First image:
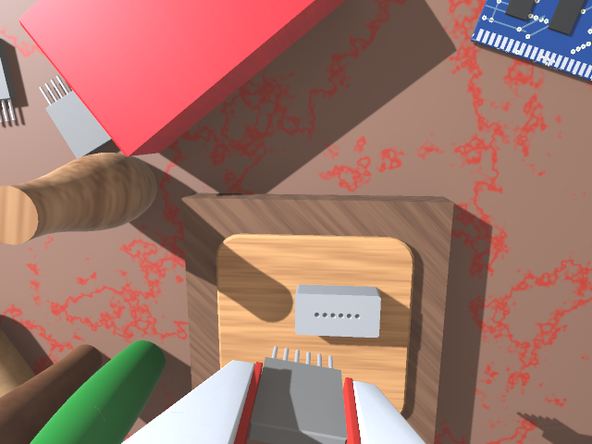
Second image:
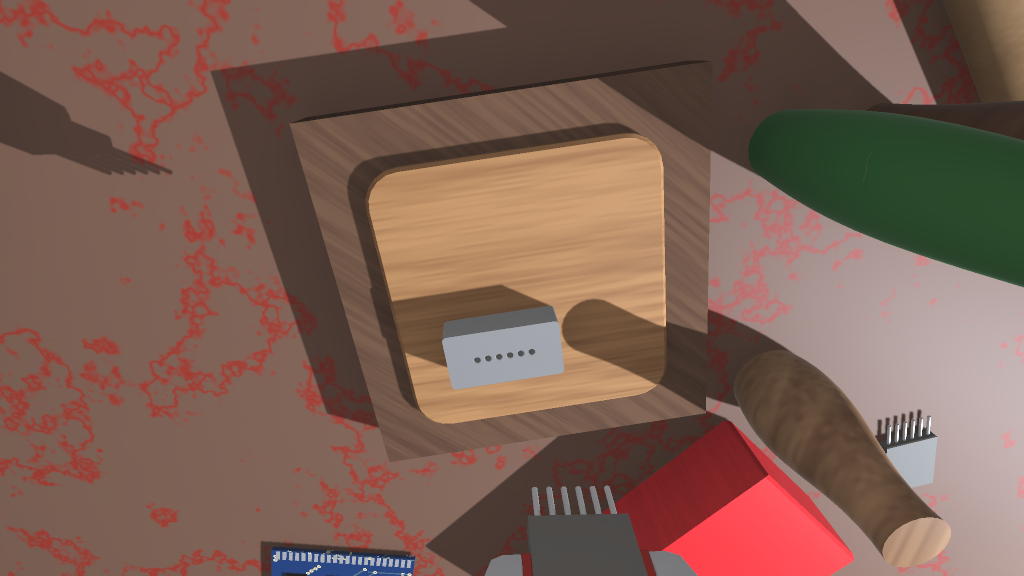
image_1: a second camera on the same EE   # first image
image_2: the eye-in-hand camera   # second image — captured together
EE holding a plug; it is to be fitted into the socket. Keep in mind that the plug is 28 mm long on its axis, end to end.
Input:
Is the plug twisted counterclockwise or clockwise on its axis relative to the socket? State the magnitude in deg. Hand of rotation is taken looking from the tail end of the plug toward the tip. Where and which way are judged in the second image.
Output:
9° clockwise
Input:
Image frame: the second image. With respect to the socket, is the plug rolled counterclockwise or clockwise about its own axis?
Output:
Clockwise
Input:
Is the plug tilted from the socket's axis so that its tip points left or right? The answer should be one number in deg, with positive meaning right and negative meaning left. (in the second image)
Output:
1
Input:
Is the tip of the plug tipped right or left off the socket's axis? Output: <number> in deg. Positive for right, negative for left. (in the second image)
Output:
1
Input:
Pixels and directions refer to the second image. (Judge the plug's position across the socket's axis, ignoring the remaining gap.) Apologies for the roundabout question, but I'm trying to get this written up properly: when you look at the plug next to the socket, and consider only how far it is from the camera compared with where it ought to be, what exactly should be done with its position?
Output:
Move it closer to the camera
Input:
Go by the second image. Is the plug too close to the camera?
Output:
No.
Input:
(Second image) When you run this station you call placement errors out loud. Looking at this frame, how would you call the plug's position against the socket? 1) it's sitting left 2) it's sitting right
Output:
2
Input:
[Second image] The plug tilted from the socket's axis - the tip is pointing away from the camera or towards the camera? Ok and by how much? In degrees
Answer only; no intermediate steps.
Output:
0°
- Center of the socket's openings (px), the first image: [337, 315]
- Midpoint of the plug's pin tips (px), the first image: [303, 352]
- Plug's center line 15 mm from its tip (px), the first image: [300, 392]
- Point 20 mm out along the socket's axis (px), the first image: [338, 347]
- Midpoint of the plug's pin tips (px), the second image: [570, 488]
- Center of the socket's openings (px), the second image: [504, 356]
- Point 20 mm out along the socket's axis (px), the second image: [510, 409]
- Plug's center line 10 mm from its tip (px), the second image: [580, 535]
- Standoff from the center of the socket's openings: 35.7 mm
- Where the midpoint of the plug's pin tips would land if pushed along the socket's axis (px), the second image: [544, 375]
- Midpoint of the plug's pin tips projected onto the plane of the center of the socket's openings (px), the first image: [309, 294]
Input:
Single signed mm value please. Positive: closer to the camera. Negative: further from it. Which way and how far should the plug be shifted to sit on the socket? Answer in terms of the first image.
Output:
-6.8
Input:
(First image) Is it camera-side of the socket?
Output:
Yes.
